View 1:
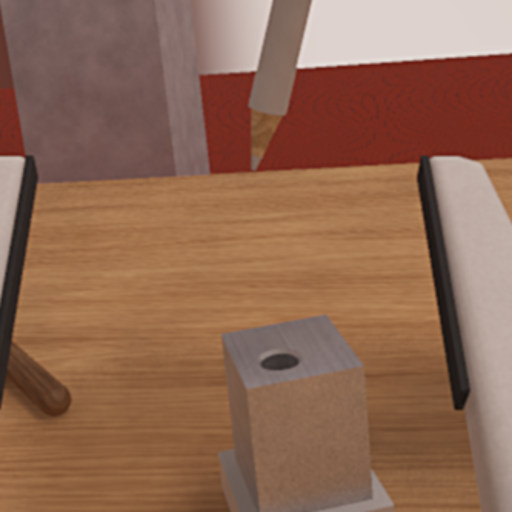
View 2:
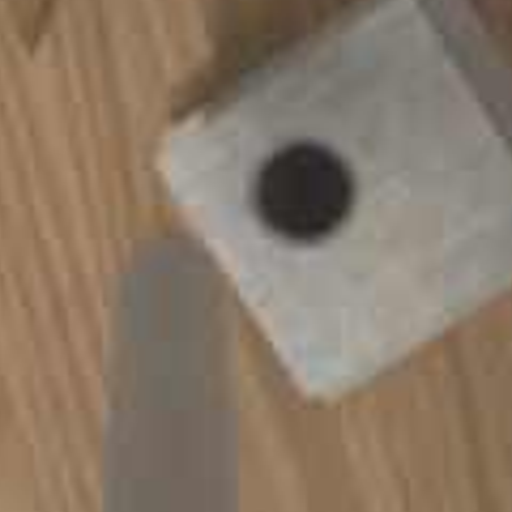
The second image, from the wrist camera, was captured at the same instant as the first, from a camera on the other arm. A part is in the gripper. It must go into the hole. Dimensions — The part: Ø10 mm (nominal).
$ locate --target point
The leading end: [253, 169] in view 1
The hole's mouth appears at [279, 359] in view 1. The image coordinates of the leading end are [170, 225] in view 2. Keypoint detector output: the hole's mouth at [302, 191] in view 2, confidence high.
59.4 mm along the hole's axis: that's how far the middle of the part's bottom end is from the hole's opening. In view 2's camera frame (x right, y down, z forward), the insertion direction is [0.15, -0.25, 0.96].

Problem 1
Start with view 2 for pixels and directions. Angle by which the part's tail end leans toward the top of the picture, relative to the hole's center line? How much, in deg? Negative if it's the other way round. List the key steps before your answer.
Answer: Leading end at [170, 225]
50 mm back along its center line: [170, 449]
If it were straight, that would be at [70, 266]
The difference has a component of 185.1 px toward the bottom of the picture
At about 13.43 px/mm, that's 185.1 / 13.43 = 13.8 mm
Its tail end leans asin(13.8 / 50) = 16° that way, so its leading end points toward the top of the picture
=> -16

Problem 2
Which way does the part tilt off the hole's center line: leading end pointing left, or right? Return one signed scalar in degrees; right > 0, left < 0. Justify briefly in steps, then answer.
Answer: Leading end at [170, 225]
50 mm back along its center line: [170, 449]
If it were straight, that would be at [70, 266]
The difference has a component of 93.8 px right
At about 13.21 px/mm, that's 93.8 / 13.21 = 7.1 mm
Its tail end leans asin(7.1 / 50) = 8° that way, so its leading end points left
=> -8

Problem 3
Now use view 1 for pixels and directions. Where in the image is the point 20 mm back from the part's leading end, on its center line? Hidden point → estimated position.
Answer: [270, 96]

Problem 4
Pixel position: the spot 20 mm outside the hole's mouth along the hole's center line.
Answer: [273, 295]

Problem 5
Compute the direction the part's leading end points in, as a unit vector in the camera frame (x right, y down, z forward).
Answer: [-0.21, 0.94, 0.26]

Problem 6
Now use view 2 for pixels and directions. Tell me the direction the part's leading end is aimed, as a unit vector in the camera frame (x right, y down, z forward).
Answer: [0.00, -0.51, 0.86]

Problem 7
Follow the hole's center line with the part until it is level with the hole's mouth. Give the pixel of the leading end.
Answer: [244, 195]

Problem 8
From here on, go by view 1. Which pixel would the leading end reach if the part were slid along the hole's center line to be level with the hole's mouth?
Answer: [273, 371]

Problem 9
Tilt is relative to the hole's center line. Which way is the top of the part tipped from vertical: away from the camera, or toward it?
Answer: away

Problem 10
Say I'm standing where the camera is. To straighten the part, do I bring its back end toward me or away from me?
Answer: Toward
